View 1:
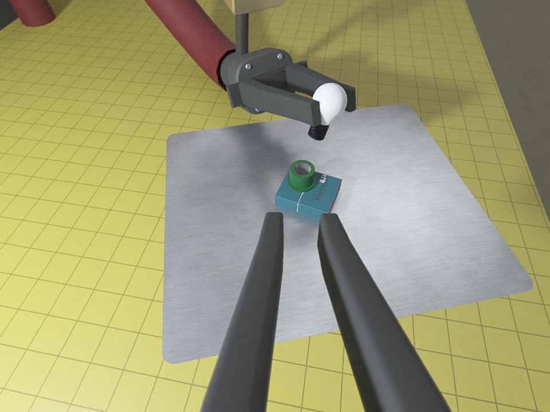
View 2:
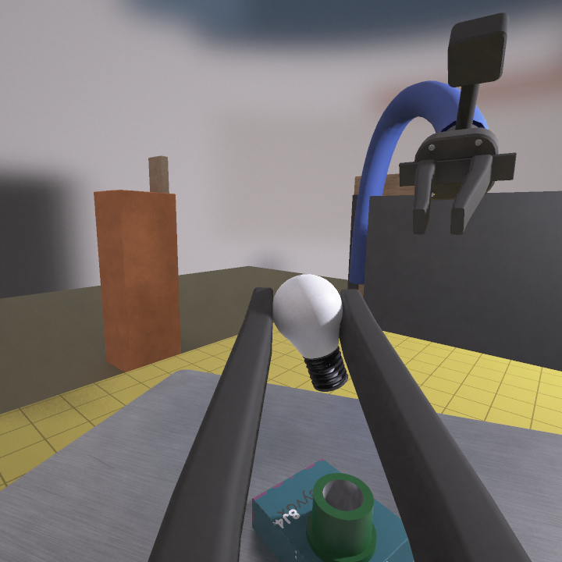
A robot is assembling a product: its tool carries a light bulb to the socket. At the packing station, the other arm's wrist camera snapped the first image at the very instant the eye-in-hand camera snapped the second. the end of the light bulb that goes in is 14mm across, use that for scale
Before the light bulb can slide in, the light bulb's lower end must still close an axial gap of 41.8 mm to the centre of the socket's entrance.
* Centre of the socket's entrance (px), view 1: (302, 168)
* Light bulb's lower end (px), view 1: (315, 136)
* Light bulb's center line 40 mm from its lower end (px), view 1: (335, 87)
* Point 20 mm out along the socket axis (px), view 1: (303, 152)
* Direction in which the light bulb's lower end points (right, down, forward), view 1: [-0.26, 0.71, 0.65]
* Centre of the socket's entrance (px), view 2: (342, 494)
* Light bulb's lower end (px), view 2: (330, 381)
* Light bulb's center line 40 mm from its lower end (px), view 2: (298, 282)
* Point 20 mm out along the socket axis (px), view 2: (345, 446)
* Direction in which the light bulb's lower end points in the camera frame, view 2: [0.31, 0.93, 0.21]
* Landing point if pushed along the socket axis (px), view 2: (326, 480)
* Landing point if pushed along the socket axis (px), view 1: (311, 171)

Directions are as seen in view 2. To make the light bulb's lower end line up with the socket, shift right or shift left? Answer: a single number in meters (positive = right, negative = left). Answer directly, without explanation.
0.007

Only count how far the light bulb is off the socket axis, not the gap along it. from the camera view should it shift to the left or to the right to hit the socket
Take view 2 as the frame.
to the right

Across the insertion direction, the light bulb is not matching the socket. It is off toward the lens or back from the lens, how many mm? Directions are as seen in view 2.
Back from the lens, 6 mm.

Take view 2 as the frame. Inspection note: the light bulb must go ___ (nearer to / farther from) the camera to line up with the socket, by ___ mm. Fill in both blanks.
Nearer to, 6 mm

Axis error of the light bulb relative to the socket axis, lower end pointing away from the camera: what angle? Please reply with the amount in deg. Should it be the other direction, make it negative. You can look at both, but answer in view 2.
6

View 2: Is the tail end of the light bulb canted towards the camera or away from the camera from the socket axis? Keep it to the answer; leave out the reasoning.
Towards

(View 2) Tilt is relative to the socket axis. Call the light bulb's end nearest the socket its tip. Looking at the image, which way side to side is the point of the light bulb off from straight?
Right

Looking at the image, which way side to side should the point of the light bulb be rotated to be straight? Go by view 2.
Left

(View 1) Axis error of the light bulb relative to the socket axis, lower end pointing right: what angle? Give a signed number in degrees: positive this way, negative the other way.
-14

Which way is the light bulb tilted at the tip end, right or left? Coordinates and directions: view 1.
Left
